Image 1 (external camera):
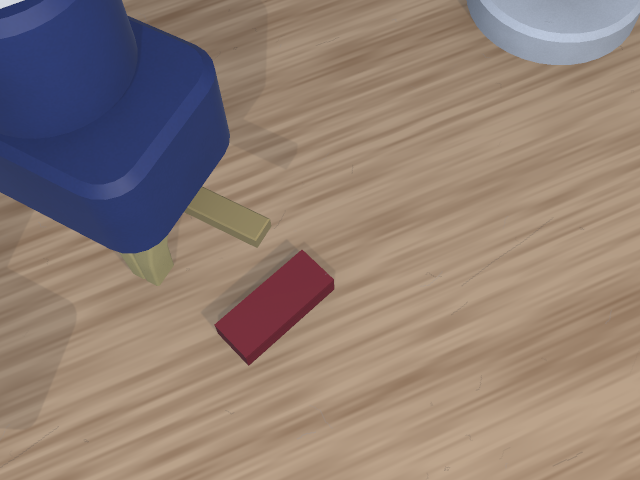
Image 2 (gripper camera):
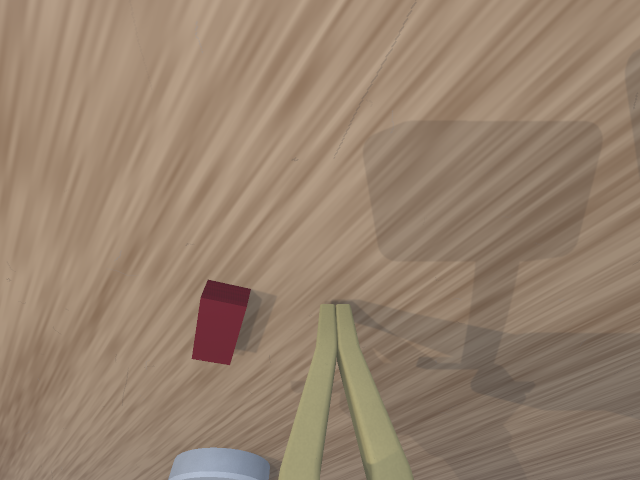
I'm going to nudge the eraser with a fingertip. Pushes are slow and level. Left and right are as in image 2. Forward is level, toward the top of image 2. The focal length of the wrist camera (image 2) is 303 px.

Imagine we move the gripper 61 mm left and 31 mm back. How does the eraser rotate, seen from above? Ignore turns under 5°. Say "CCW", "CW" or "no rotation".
CW
